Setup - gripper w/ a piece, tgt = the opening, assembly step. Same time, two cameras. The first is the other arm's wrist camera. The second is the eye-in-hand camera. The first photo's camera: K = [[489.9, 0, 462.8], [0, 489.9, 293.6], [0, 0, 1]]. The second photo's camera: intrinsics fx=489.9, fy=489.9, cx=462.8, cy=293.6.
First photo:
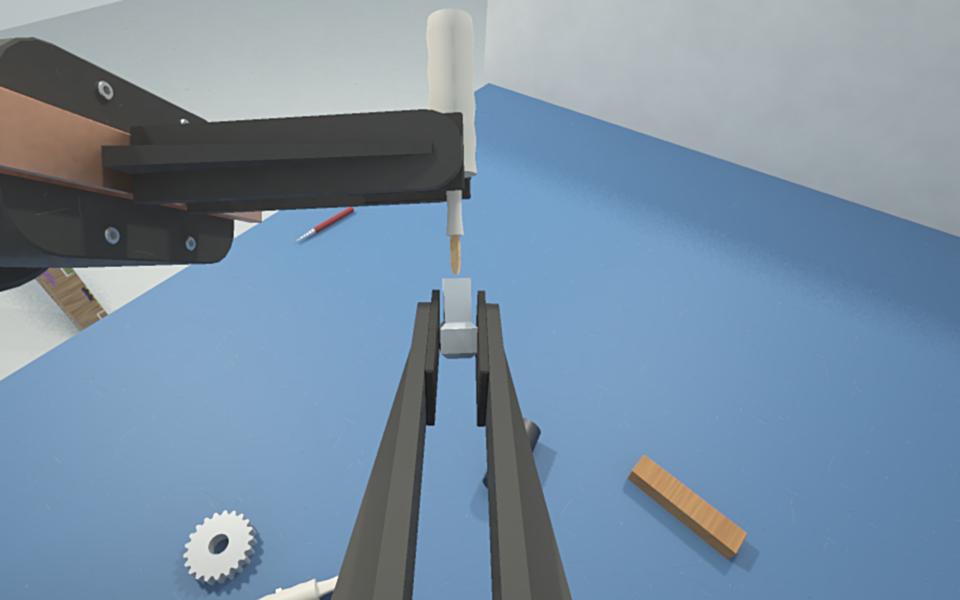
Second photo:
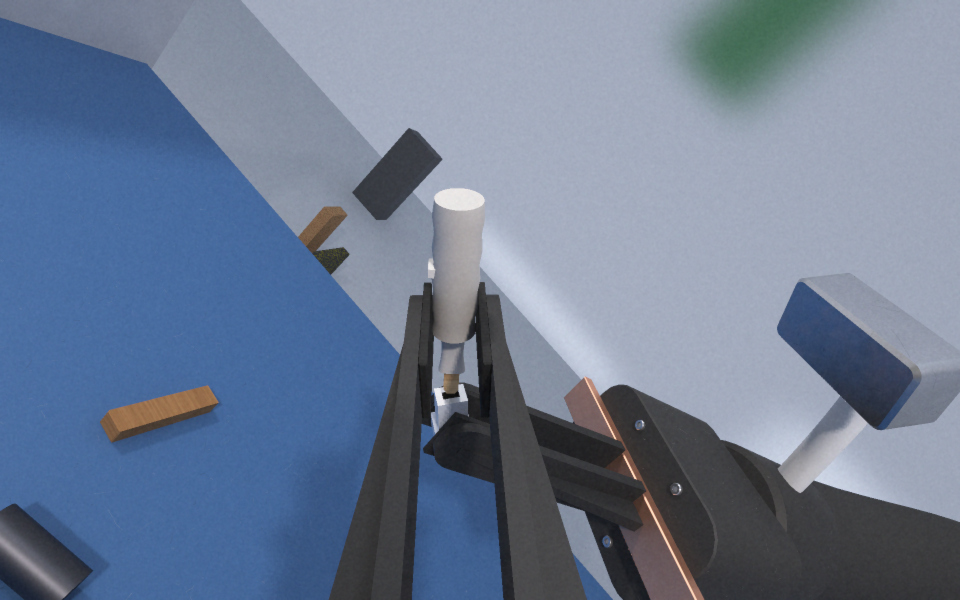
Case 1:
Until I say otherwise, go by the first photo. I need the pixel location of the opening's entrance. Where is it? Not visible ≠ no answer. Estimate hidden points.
(456, 278)
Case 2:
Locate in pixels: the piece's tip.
(456, 274)
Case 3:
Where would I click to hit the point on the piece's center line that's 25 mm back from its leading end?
(454, 191)
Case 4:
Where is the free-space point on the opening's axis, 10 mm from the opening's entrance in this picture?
(455, 245)
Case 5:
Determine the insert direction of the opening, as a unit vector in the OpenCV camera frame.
[0.03, 1.00, 0.03]
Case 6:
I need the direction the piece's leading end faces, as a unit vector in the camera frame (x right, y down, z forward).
[0.02, 1.00, 0.07]
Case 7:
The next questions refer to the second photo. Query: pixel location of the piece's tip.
(450, 392)
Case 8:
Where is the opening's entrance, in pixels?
(450, 394)
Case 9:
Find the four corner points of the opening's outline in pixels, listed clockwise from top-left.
(441, 392), (457, 389), (459, 396), (443, 399)
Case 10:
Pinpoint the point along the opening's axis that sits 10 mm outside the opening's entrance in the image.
(450, 375)
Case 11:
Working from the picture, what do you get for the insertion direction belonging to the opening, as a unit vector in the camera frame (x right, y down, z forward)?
[0.00, 0.79, 0.61]
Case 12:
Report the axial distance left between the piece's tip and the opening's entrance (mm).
1.2
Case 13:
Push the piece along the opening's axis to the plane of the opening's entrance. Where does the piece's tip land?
(450, 394)
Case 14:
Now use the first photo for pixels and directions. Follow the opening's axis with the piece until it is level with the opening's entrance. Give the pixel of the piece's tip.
(456, 278)
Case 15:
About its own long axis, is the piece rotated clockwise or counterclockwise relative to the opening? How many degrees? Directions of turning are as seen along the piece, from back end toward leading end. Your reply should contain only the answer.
12 deg clockwise
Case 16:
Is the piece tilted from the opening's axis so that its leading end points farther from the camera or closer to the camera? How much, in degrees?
2 deg farther
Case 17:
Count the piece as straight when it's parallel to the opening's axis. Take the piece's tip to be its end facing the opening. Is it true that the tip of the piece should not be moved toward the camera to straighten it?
No
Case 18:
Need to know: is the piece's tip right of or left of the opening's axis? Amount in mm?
0.0 mm
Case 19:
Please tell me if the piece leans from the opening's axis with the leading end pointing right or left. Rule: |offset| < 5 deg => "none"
none
